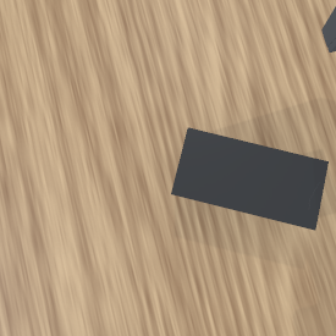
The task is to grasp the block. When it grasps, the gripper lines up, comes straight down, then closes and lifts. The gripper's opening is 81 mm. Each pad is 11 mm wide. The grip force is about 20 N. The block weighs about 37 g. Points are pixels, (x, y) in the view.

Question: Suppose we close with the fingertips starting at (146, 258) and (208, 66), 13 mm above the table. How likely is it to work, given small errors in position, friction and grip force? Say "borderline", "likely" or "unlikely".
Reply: borderline
